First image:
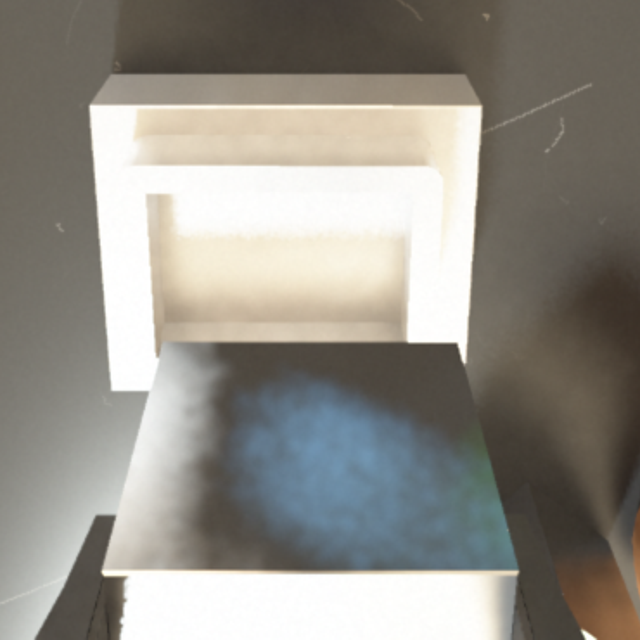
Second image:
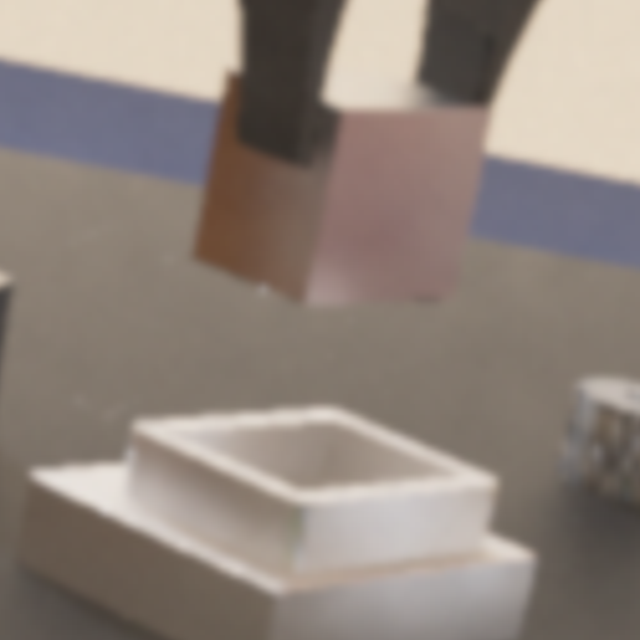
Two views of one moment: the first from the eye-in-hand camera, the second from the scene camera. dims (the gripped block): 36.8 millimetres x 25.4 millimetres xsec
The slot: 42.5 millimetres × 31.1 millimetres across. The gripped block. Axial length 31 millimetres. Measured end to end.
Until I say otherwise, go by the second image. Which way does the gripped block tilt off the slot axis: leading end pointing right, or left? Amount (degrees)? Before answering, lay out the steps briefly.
Leading end at (323, 280)
30 mm back along its center line: (360, 94)
If it were straight, that would be at (360, 94)
The difference has a component of 0.0 px left
At about 6.3 px/mm, that's 0.0 / 6.3 = 0.0 mm
Its tail end leans asin(0.0 / 30) = 0° that way
Final answer: 0°

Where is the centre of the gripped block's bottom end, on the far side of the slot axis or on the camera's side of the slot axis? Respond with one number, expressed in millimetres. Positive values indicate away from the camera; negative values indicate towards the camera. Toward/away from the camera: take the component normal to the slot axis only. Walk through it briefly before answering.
The second image: leading end at (323, 280), slot at (318, 454)
The first image: leading end at (310, 424), slot at (280, 278)
Let g be the gap along the axis, d the offset away from the second image's camera, and s the offset to the right in the second image
s ≈ -4.7 mm
In the second image it looks 27.4 mm out along the axis: 0.97 g + 0.25 d = 27.4
In the first image it looks 5.1 mm across the axis (right is positive): -0.73 d - 0.69 s = 5.1
Solving: g = 28.9 mm, d = -2.5 mm
Final answer: -2.5

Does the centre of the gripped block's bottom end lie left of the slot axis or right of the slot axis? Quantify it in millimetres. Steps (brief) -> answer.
Leading end at (323, 280), slot at (318, 454)
Gap along the axis ≈ 28.9 mm
Pushed straight in, it lands at (289, 451)
Its miss has a component of 28.3 px left
Scale that way ≈ 6.01 px/mm
Offset = 28.3 / 6.01 = 4.7 mm
Final answer: 4.7 mm left
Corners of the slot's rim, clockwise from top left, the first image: (144, 192), (413, 192), (407, 359), (154, 358)
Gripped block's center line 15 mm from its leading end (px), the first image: (310, 526)
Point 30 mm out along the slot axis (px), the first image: (271, 417)
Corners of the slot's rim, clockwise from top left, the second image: (164, 431), (334, 418), (467, 476), (300, 492)
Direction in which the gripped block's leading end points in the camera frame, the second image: [-0.21, 0.88, 0.42]
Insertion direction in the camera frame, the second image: [-0.21, 0.88, 0.42]
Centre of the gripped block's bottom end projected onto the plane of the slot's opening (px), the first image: (310, 289)
